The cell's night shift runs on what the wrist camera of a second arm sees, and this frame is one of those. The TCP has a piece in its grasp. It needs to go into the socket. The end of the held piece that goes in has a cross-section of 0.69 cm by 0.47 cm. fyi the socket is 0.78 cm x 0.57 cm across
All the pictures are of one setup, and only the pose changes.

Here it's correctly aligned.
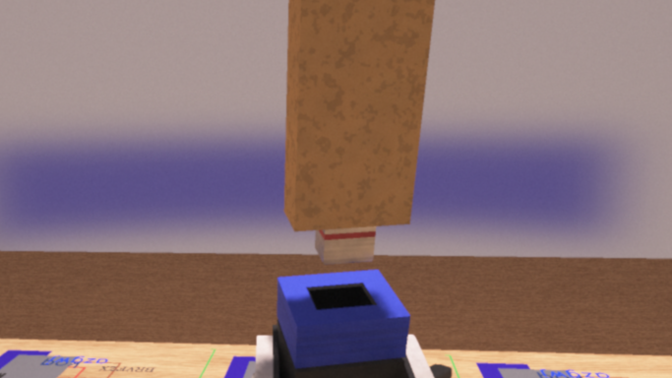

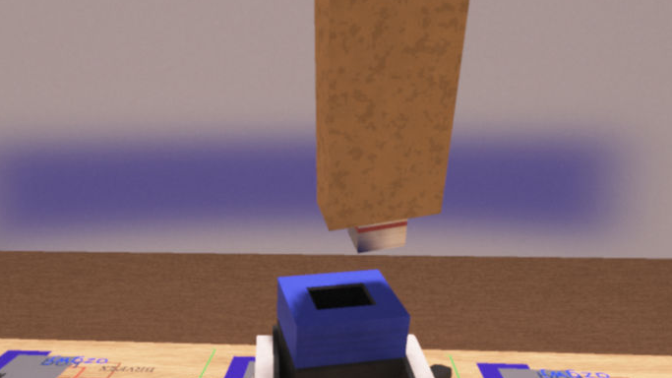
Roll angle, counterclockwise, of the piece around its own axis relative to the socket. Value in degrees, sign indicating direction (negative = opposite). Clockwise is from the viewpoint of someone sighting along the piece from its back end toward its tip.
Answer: 0

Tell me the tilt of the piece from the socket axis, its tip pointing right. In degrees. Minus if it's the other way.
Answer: +2

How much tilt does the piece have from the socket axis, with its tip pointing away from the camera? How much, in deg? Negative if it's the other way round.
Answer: +14
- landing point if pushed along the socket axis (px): [372, 282]

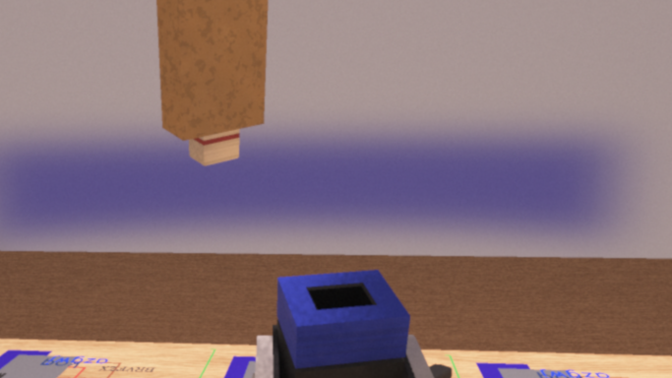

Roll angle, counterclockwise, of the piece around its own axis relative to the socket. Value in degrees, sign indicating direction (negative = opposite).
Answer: +26

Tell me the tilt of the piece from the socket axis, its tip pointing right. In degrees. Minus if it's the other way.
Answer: -2

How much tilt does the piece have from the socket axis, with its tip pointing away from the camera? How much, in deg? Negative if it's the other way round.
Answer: +5
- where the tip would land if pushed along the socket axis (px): [215, 220]

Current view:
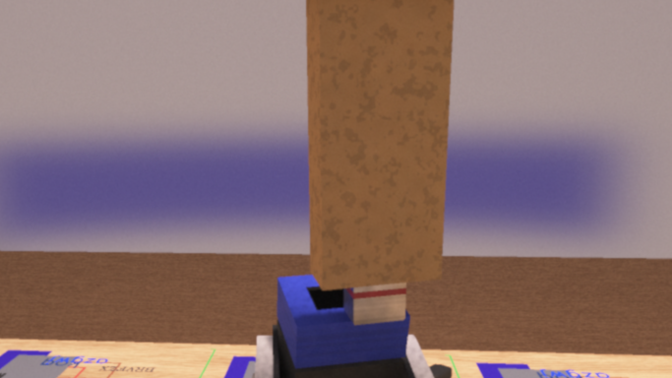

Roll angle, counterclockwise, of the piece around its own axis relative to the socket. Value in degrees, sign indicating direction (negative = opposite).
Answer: -1

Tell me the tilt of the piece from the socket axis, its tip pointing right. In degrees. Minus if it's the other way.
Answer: +4

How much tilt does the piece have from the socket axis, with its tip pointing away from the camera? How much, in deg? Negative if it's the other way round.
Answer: -8
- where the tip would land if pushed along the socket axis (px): [373, 319]

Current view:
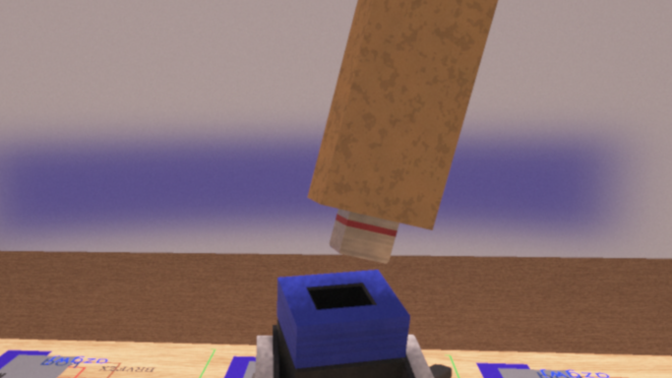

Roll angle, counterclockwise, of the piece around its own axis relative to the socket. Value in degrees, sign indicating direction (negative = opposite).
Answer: -1

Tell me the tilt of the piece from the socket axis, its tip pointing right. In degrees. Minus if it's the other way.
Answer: -11

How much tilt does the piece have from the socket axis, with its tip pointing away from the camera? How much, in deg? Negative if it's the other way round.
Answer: -18
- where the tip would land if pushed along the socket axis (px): [353, 305]

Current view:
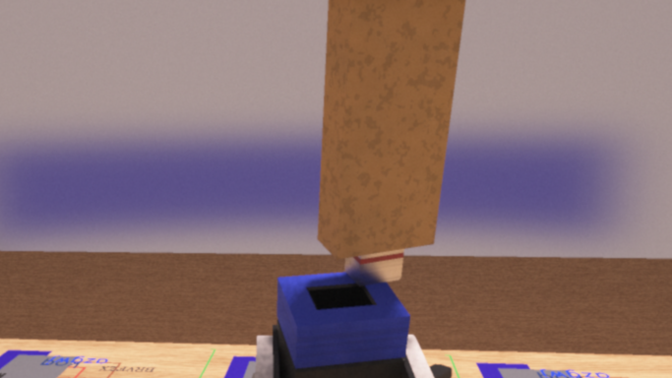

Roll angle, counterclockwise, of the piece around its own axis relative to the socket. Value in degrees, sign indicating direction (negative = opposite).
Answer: +9

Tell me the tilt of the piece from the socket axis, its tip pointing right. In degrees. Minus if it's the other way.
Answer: 0

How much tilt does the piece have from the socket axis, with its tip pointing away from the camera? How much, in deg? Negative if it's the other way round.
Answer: 0
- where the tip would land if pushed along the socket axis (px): [372, 276]

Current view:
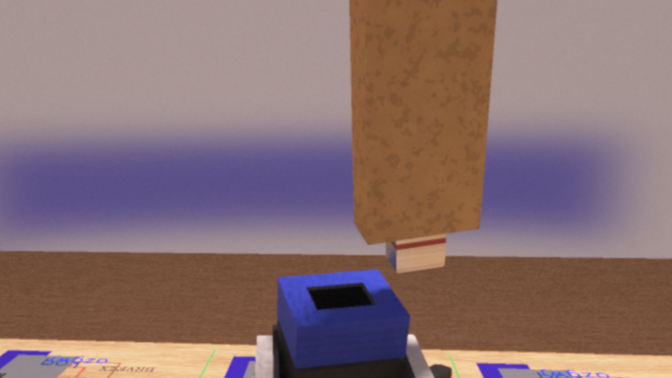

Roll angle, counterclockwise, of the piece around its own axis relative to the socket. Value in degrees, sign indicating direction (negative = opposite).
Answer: -1

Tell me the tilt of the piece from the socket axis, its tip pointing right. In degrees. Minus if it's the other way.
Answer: +5

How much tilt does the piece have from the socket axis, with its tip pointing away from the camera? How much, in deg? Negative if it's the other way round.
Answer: +3
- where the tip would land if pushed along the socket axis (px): [411, 290]

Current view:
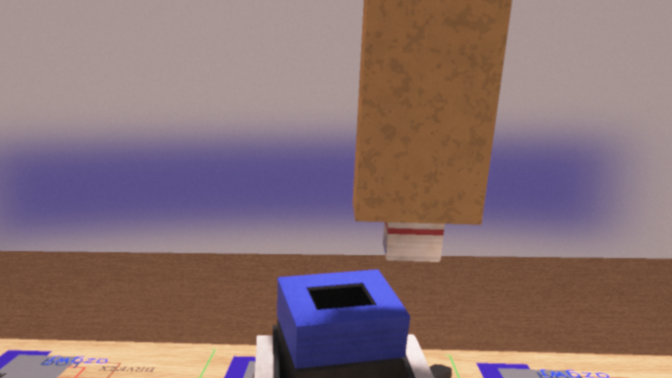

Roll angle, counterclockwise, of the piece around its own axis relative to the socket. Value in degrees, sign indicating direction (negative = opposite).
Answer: -14

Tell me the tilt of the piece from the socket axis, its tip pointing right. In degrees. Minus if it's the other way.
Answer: +1

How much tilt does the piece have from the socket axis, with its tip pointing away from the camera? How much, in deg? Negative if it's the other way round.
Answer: -3
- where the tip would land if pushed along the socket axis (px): [404, 307]
